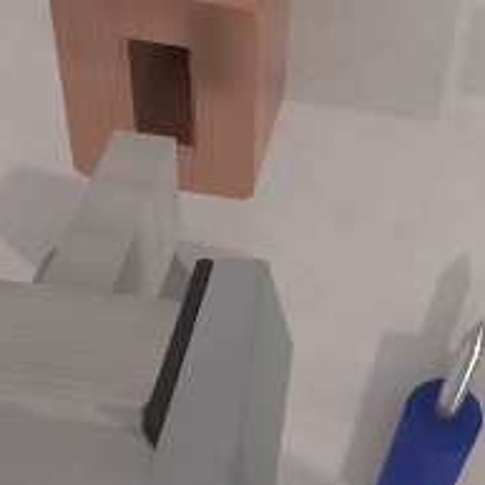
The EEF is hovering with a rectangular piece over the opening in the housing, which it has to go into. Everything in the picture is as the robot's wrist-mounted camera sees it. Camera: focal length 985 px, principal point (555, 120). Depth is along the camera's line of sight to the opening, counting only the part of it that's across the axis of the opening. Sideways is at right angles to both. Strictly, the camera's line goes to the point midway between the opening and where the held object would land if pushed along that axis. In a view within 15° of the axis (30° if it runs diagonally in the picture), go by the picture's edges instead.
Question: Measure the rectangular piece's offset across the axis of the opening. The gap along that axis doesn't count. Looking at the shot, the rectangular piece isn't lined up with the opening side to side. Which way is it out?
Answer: Right
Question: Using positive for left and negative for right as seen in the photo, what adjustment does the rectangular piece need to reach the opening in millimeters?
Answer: +2.3 mm
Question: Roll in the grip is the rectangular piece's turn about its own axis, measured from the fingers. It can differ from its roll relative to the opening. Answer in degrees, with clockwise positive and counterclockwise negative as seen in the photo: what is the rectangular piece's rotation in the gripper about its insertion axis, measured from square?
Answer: +10°
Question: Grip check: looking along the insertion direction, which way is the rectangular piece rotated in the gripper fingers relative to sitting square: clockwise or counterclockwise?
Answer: Clockwise
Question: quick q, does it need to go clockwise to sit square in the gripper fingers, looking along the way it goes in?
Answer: no
